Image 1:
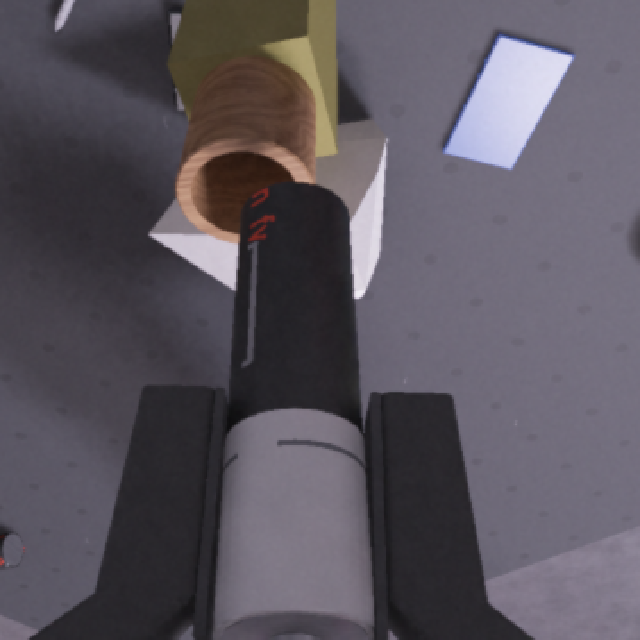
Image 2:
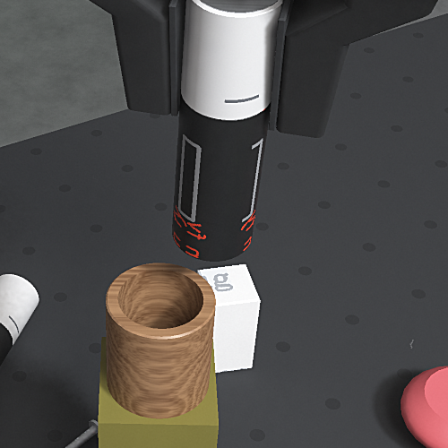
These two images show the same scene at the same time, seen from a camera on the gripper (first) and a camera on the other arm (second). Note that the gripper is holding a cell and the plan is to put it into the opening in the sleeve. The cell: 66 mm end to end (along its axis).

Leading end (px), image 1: [294, 219]
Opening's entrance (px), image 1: [245, 195]
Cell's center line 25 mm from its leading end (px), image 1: [294, 344]
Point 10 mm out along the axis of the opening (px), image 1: [240, 230]
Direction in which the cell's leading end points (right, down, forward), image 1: [-0.01, -0.72, 0.70]
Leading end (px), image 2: [211, 233]
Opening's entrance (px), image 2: [160, 298]
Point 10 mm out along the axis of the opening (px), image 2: [161, 266]
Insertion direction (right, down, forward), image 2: [0.04, 0.73, 0.68]
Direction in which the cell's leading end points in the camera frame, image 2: [0.03, 0.65, 0.76]
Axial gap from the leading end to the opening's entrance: 15.7 mm
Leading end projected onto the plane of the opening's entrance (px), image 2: [208, 283]
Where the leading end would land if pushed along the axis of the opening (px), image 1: [297, 162]
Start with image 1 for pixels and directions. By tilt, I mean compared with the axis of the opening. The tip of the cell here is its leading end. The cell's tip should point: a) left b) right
b
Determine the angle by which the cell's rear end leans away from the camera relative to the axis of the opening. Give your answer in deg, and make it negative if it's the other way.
5
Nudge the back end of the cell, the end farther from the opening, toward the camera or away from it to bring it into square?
Toward the camera
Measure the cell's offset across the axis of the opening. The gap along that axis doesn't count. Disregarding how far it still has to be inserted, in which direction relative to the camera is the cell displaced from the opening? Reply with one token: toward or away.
toward
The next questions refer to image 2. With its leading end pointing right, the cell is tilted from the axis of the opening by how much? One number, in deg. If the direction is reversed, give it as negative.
-1
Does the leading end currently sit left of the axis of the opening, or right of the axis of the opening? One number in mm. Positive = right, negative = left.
11.0
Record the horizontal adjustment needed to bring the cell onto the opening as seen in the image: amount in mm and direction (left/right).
11.0 mm left
